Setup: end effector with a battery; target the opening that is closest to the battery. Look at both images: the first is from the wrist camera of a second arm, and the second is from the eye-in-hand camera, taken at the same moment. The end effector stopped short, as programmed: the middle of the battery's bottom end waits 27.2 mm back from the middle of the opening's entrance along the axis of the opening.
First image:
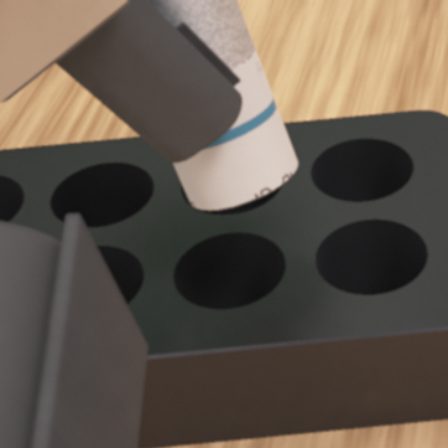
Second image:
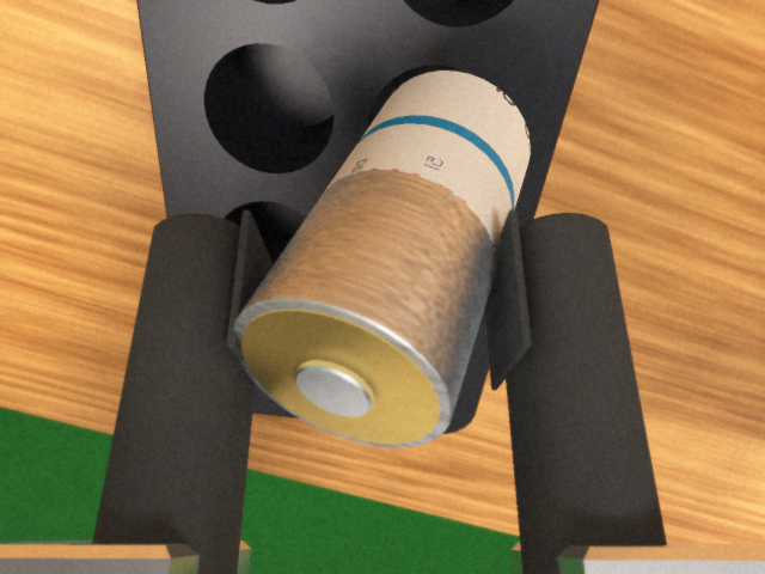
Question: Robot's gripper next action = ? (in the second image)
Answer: Swing the battery's tail end 18° right and 9° towards the camera, pivoting on its leading end. Shift the battery 3.6 mm left and 7.3 mm away from the camera. Then guide it straight in.
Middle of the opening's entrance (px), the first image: (229, 269)
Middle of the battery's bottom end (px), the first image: (244, 182)
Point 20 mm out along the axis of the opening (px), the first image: (215, 206)
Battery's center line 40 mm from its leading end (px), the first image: (174, 10)
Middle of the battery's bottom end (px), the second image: (451, 145)
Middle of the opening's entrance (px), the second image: (431, 132)
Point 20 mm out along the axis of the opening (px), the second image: (433, 170)
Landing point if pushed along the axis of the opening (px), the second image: (445, 96)
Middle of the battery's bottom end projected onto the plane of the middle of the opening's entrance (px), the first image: (261, 271)
